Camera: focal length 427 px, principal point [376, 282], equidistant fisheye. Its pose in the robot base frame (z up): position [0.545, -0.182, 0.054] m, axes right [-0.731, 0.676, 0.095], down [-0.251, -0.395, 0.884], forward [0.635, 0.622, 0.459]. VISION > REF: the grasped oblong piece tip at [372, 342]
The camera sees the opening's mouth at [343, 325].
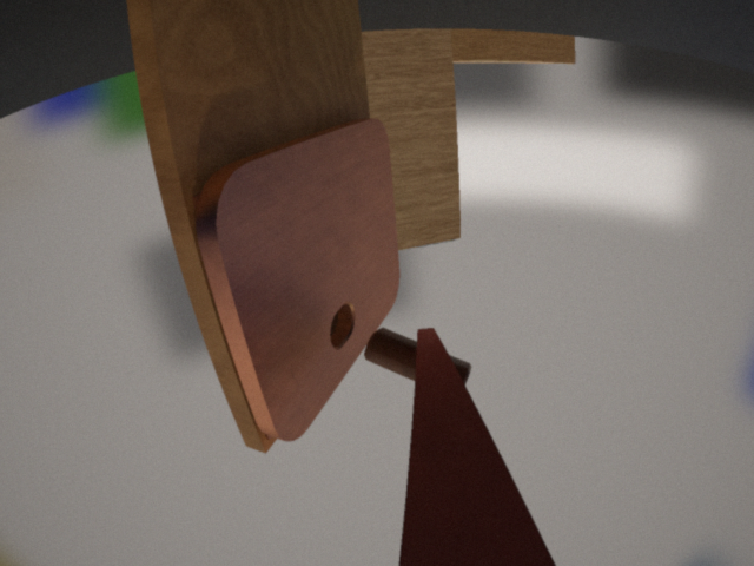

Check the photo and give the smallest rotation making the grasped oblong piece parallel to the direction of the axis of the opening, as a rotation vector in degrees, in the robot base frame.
[-6, -16, -1]
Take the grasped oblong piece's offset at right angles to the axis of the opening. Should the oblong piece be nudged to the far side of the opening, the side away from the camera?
Yes
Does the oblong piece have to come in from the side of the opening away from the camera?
No
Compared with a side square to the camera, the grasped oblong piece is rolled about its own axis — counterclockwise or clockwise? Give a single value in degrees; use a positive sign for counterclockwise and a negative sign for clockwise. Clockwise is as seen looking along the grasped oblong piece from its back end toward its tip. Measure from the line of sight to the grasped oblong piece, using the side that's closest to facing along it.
18.4
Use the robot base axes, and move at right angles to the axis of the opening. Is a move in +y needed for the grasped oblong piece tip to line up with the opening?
yes
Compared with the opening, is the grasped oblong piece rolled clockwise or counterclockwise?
clockwise
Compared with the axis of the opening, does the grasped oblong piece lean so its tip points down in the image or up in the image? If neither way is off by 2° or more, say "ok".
up
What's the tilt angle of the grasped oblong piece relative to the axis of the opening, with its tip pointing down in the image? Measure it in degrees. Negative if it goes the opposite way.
-14.2
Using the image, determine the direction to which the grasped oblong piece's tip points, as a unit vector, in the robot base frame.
[0.90, -0.32, -0.29]
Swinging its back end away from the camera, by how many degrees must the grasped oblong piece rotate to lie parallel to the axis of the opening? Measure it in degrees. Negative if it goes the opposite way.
-9.7
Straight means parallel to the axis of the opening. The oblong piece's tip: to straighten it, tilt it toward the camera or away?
Away, by 9.7°.
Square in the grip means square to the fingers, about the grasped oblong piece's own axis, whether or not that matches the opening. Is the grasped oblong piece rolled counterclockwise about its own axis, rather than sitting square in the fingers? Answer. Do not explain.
no
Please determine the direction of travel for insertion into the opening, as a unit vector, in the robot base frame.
[0.94, -0.35, 0.00]
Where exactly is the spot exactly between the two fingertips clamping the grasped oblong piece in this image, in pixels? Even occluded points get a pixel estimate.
[426, 353]
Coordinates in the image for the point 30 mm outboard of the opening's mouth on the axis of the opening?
[439, 339]
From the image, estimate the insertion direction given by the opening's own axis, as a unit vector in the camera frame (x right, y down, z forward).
[-0.92, -0.10, 0.37]
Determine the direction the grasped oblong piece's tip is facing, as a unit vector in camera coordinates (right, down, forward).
[-0.90, -0.36, 0.24]
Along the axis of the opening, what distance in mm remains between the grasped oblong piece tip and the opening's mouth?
11.6 mm
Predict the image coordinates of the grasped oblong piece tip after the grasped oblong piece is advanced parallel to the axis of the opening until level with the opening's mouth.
[336, 336]
